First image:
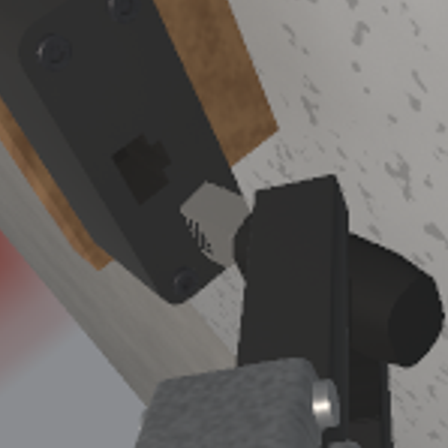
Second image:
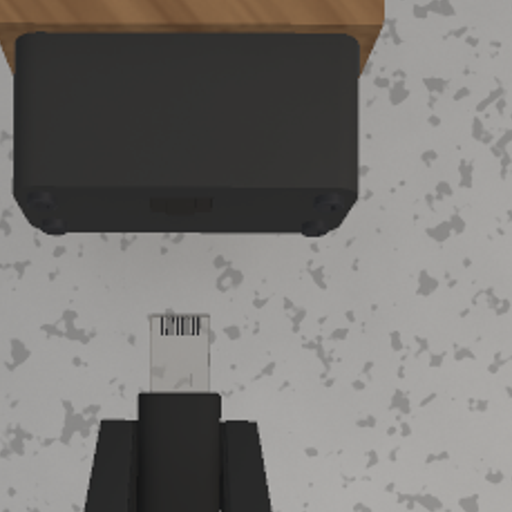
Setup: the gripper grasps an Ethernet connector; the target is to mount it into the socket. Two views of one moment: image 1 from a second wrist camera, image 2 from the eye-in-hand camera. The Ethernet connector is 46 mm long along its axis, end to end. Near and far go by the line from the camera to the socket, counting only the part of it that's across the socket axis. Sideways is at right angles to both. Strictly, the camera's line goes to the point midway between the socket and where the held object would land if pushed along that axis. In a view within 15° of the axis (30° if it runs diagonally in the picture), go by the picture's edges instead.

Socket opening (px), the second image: (181, 205)
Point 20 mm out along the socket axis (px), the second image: (180, 306)
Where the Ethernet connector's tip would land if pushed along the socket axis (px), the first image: (137, 172)
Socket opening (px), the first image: (141, 170)
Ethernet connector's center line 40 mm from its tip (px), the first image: (385, 306)
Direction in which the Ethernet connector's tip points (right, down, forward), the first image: [-0.71, -0.36, 0.60]
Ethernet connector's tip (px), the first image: (204, 219)
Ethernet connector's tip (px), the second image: (180, 315)
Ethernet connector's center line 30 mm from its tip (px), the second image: (178, 467)

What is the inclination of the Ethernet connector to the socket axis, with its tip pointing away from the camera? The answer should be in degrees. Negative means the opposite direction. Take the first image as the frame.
-3

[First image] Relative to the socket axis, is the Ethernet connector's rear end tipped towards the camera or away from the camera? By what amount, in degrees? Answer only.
Away, 3°

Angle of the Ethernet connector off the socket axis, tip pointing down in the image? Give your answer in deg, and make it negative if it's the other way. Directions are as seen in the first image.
6

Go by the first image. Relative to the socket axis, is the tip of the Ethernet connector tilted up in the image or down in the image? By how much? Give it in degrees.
Down, 6°
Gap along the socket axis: 2.21 cm
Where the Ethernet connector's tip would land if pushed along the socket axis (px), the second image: (181, 203)
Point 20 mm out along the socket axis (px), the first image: (201, 211)

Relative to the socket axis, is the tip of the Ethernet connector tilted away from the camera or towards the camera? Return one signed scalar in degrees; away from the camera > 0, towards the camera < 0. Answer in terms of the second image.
-7

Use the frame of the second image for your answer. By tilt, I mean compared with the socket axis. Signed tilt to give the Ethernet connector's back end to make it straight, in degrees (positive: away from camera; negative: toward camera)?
-7°
